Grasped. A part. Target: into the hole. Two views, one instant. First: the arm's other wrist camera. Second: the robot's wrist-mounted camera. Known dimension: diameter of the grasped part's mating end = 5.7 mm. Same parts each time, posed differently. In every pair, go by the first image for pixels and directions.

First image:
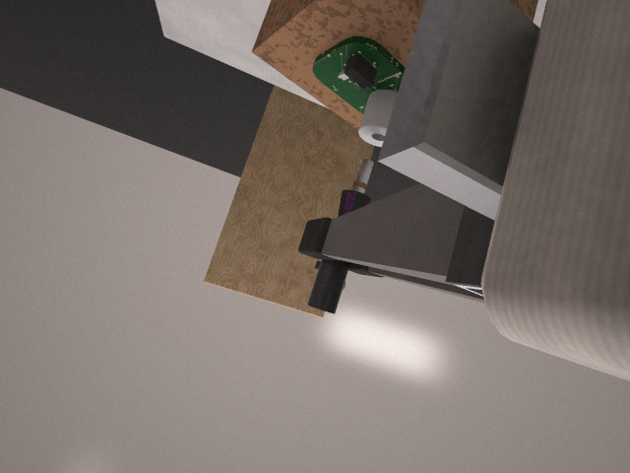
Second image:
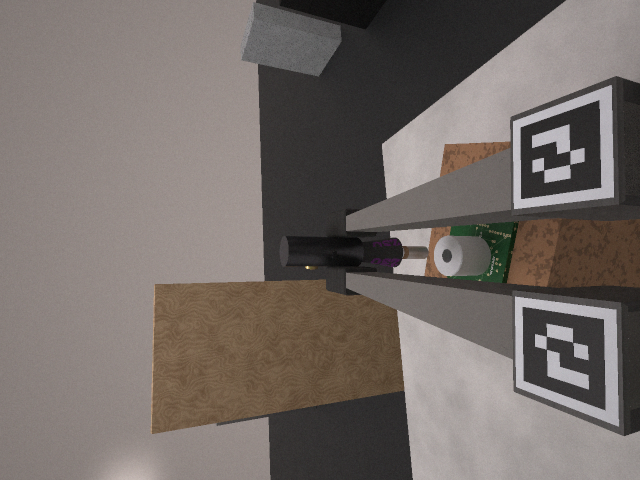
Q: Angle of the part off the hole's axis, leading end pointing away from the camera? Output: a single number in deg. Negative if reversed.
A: -1
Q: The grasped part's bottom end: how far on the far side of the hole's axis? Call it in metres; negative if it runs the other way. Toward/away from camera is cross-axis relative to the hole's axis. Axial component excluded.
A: 0.0003
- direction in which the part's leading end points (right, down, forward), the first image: [0.31, -0.94, 0.14]

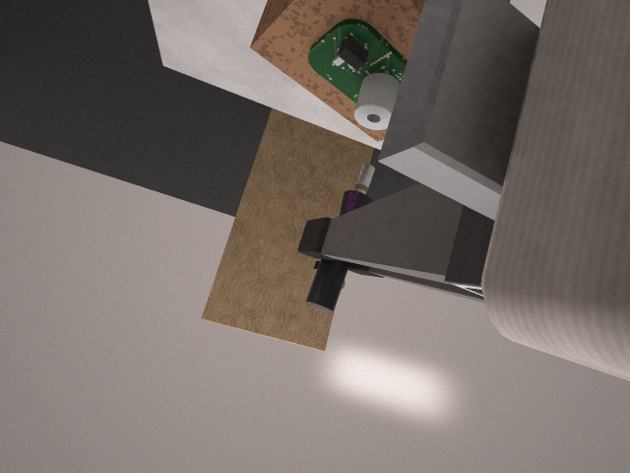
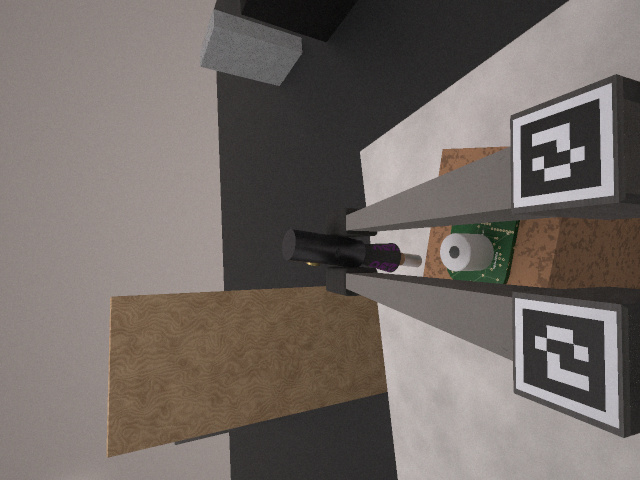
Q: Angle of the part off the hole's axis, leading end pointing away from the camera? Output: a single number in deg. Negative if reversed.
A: 3
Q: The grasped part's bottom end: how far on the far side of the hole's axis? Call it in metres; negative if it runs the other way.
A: 0.0033
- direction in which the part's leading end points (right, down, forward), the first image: [0.34, -0.89, 0.29]

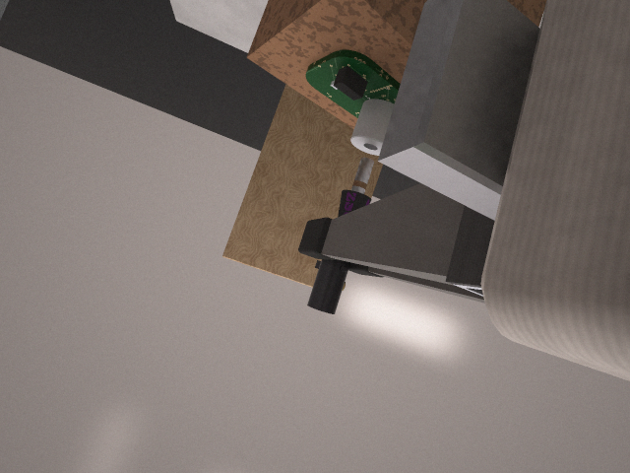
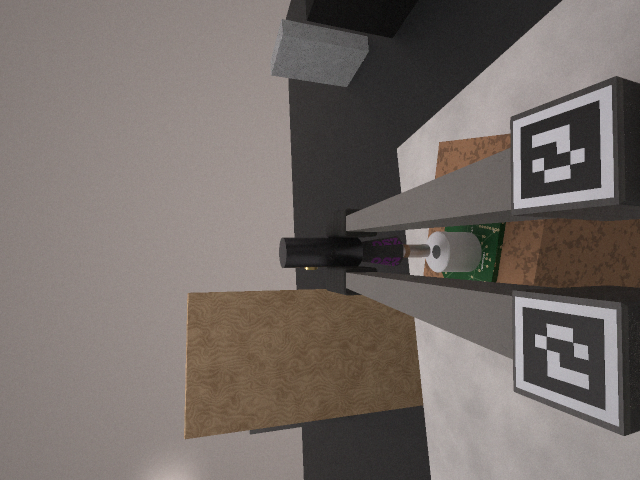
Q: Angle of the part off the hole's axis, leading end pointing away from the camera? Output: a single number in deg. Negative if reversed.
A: 1
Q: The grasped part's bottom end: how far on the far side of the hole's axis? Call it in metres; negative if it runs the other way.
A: -0.0026
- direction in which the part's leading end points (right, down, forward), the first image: [0.30, -0.95, 0.09]

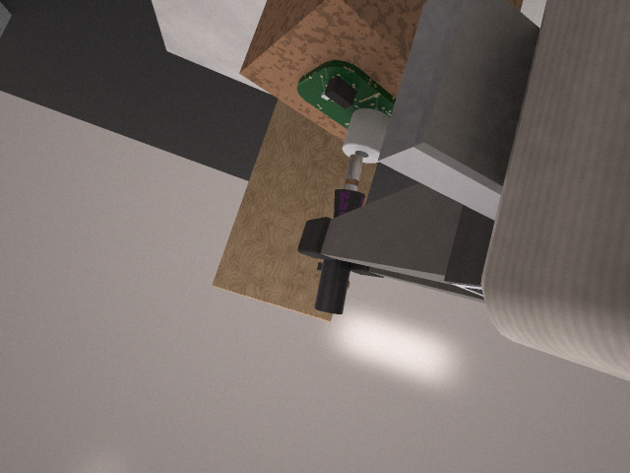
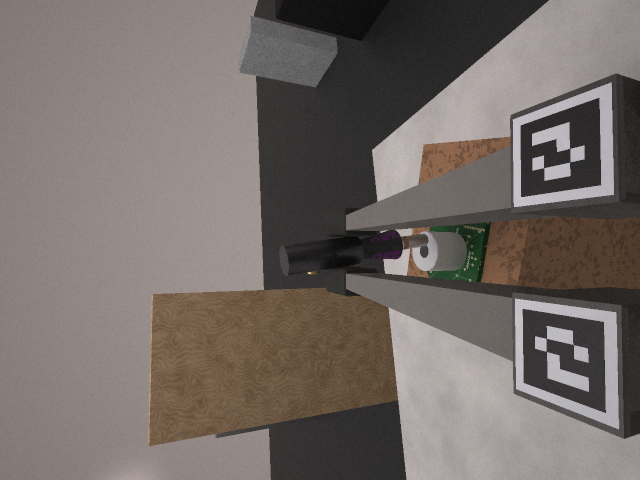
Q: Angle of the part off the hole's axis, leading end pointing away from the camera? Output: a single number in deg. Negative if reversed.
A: -5
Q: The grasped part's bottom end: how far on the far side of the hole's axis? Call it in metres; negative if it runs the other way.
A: -0.0082
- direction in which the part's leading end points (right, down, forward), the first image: [0.18, -0.98, 0.08]

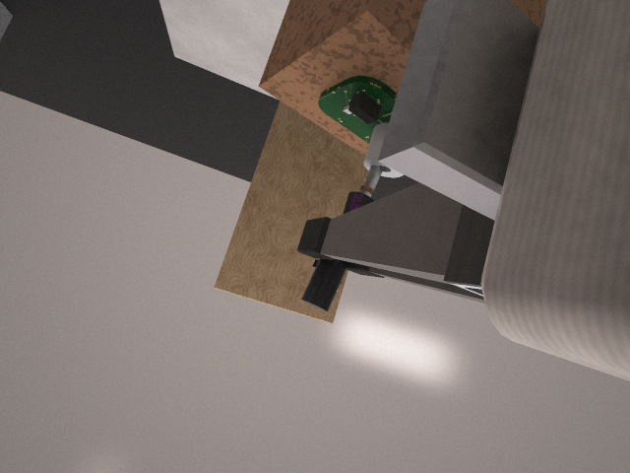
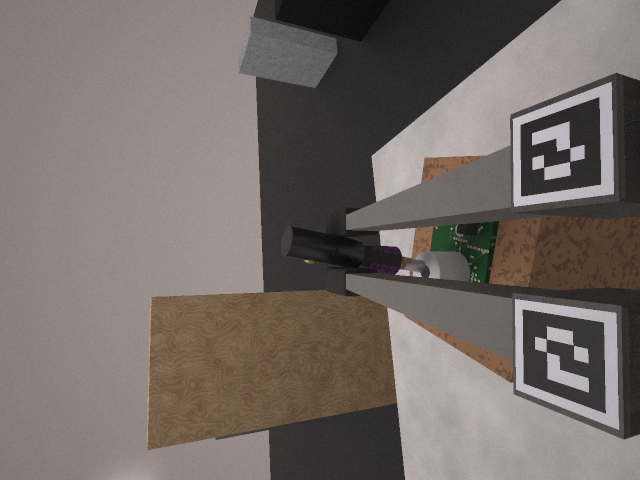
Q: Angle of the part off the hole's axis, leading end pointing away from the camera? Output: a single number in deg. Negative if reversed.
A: 6
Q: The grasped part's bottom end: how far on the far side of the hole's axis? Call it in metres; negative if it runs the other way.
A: 0.0006
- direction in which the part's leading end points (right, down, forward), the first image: [0.42, -0.87, 0.24]

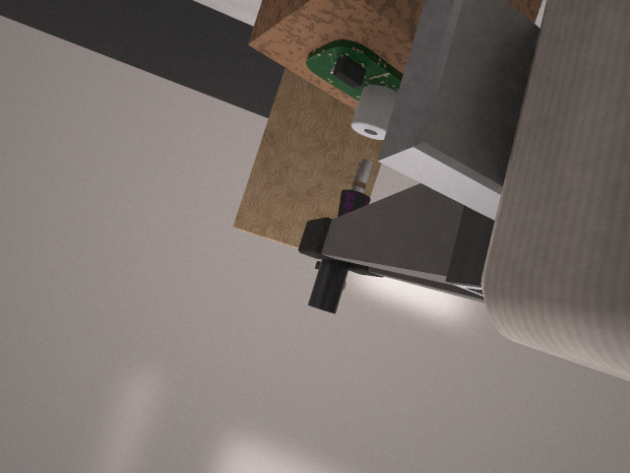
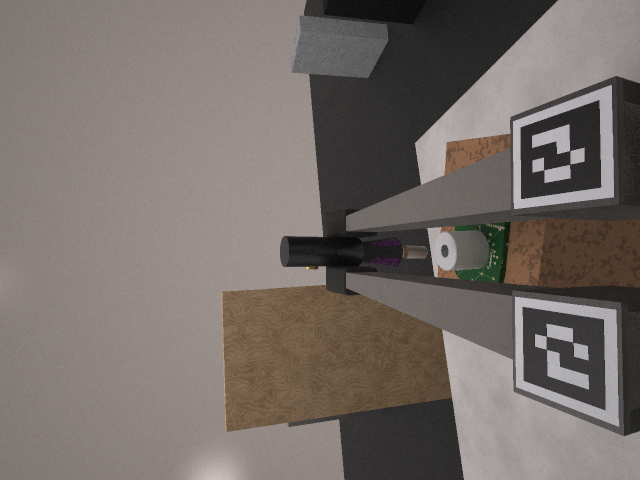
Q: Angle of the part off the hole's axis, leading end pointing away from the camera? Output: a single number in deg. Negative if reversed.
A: 10
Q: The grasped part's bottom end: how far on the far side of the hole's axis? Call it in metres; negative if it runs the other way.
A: -0.0052
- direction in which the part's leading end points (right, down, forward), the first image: [0.30, -0.94, 0.15]
